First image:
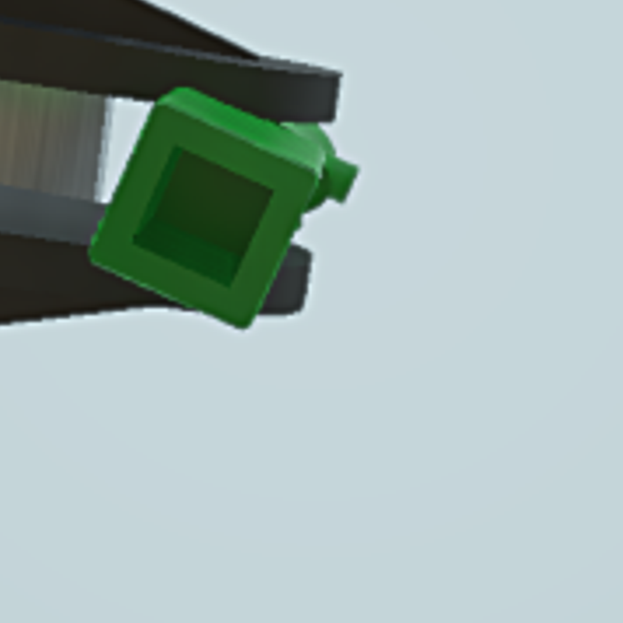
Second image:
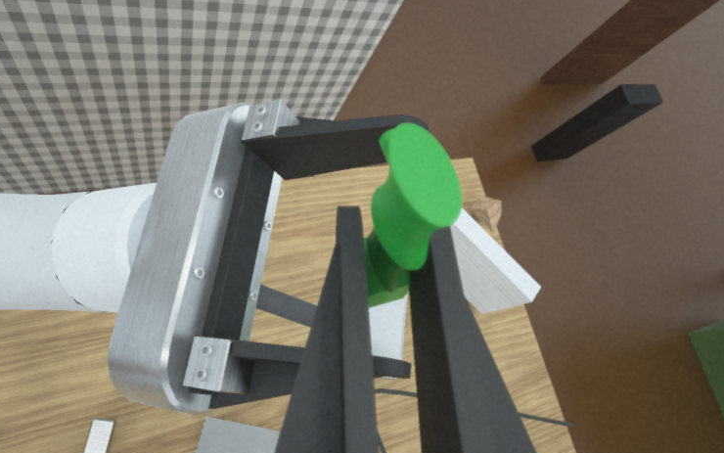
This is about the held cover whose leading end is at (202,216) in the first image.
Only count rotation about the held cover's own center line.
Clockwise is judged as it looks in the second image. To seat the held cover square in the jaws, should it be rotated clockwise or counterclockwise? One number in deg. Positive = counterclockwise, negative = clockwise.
-16
